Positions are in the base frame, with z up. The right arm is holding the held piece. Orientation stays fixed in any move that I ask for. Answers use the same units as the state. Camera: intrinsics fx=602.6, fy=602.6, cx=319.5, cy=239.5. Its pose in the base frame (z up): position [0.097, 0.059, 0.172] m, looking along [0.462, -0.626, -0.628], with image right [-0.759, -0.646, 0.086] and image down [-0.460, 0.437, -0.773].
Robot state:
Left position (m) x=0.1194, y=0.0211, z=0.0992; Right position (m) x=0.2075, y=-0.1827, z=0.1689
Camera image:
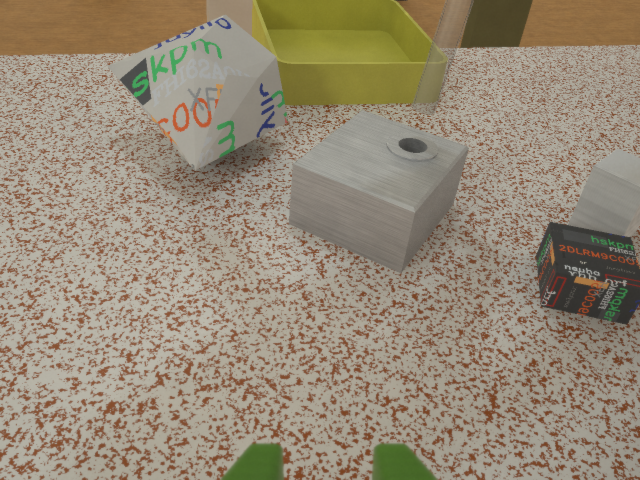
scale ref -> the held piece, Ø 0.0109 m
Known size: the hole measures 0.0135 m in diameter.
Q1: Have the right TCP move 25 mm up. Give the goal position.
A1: x=0.2075, y=-0.1827, z=0.1939
